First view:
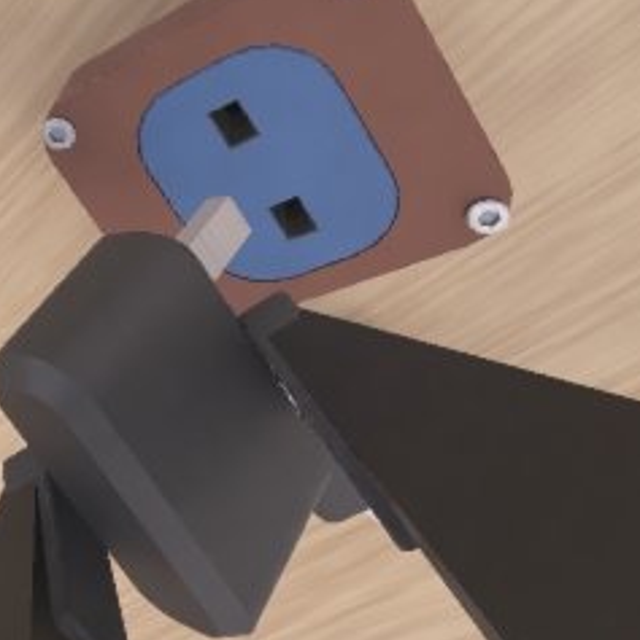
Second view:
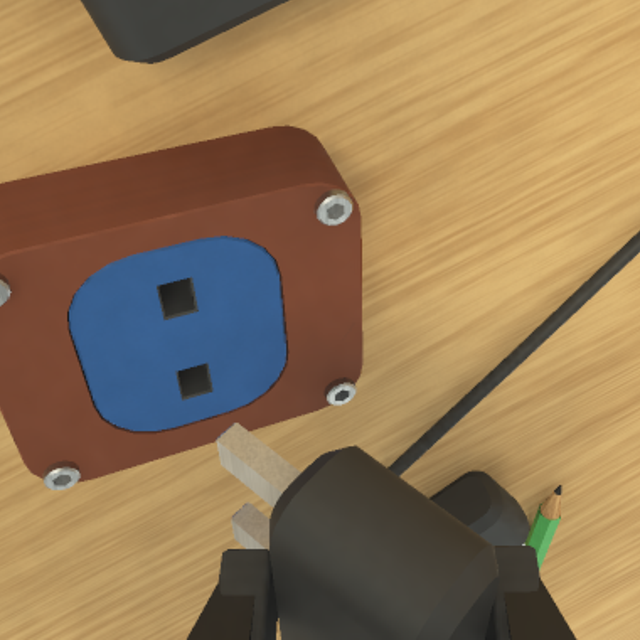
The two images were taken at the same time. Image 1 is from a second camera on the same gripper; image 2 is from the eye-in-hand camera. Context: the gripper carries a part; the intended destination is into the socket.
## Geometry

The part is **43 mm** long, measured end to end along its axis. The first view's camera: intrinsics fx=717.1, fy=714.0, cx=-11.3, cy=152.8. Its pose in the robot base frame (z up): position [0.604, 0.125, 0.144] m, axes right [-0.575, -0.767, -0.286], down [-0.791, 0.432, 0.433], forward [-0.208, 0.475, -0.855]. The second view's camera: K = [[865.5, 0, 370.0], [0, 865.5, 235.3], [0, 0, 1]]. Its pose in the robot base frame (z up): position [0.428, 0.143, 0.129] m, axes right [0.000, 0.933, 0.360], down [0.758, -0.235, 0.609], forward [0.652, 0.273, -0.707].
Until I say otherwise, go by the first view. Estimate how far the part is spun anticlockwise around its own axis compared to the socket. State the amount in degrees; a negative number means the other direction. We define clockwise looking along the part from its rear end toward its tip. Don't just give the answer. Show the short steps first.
Across its tip, its midline runs from [219, 195] to [315, 345]
Matched to the socket, that would run from [220, 195] to [314, 345]
So it's rolled about 0°
Answer: 0
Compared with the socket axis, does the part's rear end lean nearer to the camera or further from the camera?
further
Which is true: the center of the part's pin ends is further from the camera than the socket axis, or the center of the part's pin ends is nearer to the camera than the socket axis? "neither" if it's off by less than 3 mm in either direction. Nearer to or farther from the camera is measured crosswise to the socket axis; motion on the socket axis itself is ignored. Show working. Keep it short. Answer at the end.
The first view: tip at [268, 272], socket at [263, 172]
The second view: tip at [233, 482], socket at [186, 342]
Let g be the gap along the axis, d the offset away from the first view's camera, and s the offset to the right in the first view
s ≈ -0.6 mm
In the first view it looks 14.6 mm out along the axis: 0.46 g + 0.89 d = 14.6
In the second view it looks 22.8 mm out along the axis: 0.73 g - 0.61 d - 0.31 s = 22.8
Solving: g = 31.2 mm, d = 0.3 mm
Answer: neither
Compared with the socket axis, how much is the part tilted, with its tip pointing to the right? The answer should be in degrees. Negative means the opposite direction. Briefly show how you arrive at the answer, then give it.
Tip at [268, 272]
30 mm back along its center line: [162, 428]
If it were straight, that would be at [281, 428]
The difference has a component of 123.3 px to the left
At about 8.94 px/mm, that's 123.3 / 8.94 = 13.8 mm
Its rear end leans asin(13.8 / 30) = 27° that way, so its tip points to the right
Answer: 27
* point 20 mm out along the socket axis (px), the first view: [269, 229]
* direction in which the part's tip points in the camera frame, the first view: [0.64, -0.56, 0.52]
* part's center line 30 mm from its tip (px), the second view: [383, 606]
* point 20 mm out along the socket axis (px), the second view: [212, 427]
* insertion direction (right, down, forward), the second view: [-0.36, -0.61, 0.71]
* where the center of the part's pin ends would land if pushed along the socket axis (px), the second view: [190, 341]
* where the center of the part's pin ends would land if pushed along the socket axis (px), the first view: [260, 174]
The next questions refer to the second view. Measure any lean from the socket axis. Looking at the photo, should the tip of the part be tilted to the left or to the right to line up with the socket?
To the right.
